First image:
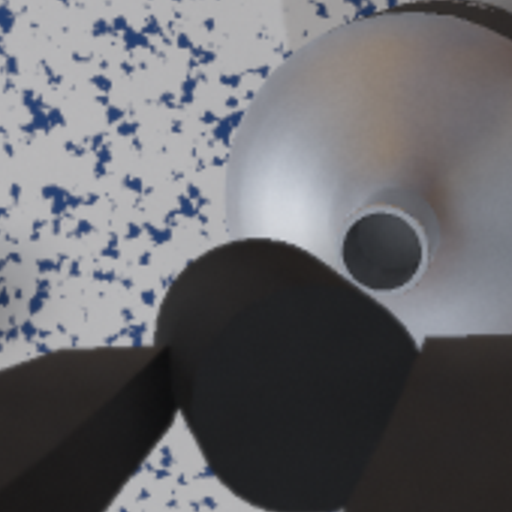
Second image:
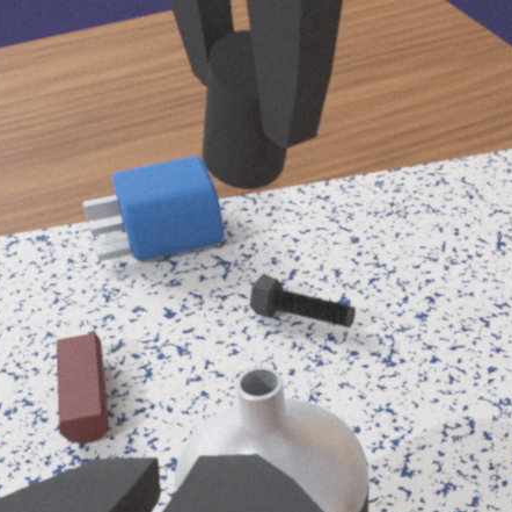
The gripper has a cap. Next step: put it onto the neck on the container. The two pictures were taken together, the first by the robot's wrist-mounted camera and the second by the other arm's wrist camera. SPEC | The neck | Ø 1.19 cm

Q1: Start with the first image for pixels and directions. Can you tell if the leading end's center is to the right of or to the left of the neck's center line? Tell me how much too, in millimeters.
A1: 3.2 mm left

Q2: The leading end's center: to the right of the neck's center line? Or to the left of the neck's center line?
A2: left

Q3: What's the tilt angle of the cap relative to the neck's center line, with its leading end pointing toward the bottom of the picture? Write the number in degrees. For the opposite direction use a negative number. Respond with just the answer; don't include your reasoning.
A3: 2

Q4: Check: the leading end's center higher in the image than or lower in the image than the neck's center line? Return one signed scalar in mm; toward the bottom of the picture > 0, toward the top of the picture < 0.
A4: -4.4

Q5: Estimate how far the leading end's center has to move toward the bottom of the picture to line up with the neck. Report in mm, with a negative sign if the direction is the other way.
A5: 4.4
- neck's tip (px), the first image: [381, 251]
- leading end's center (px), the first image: [255, 335]
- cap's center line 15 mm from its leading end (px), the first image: [288, 373]
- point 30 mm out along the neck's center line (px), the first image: [345, 307]
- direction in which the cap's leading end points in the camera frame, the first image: [-0.35, -0.16, 0.92]
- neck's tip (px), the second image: [259, 382]
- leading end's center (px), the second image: [243, 157]
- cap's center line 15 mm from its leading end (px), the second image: [251, 102]
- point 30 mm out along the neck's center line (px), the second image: [246, 288]
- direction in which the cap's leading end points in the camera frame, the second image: [-0.18, 0.43, 0.88]
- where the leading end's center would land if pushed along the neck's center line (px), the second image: [268, 368]
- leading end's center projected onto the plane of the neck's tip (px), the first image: [355, 216]
